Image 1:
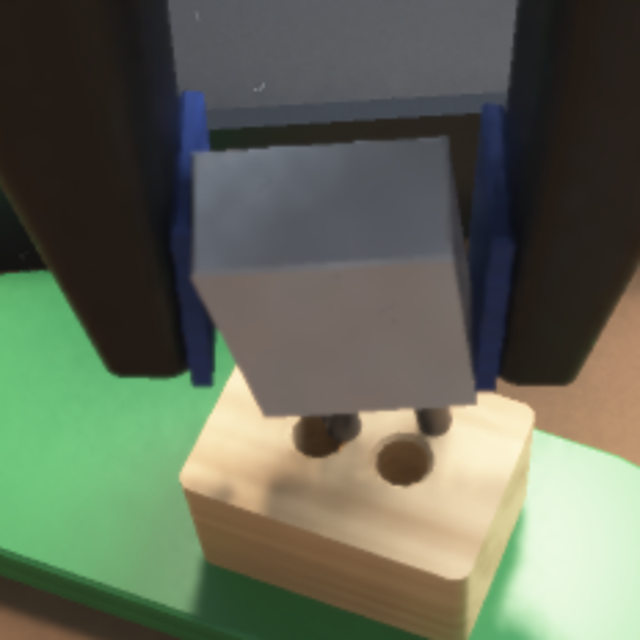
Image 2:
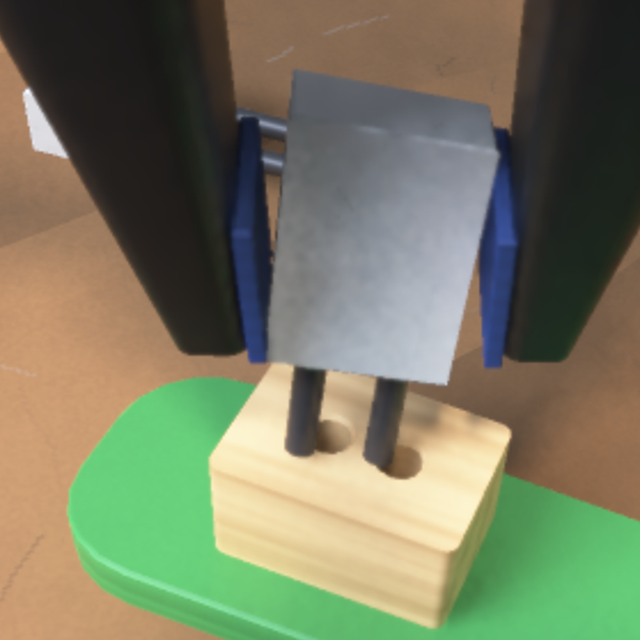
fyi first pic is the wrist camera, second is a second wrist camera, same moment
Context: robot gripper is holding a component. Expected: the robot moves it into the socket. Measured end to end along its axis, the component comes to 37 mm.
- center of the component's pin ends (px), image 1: (389, 423)
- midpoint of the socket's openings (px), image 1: (359, 446)
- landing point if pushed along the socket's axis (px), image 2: (338, 457)
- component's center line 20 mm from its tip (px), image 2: (366, 282)
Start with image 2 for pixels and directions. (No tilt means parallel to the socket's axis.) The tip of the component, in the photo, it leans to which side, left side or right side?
left
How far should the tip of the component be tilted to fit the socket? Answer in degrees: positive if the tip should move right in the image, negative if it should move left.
+5.0°
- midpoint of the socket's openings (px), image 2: (364, 446)
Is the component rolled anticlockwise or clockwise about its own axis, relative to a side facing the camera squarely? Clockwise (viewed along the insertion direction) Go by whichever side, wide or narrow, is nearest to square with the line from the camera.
anticlockwise
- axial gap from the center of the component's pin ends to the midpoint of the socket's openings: 0.8 mm
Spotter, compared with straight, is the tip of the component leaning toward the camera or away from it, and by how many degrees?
Toward the camera, 10.0°
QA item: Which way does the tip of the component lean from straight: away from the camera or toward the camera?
The tip leans 10.0° toward the camera.
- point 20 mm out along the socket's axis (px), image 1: (346, 306)
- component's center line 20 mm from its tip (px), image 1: (356, 320)
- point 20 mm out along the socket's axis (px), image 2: (375, 299)
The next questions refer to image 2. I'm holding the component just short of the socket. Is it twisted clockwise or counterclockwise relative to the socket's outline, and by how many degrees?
Counterclockwise, 22.5 degrees.
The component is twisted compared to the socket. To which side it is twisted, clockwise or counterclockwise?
Counterclockwise
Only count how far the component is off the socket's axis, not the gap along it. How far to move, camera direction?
1.9 mm away from the camera.
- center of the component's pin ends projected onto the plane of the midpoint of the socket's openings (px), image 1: (389, 428)
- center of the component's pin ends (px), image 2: (339, 452)
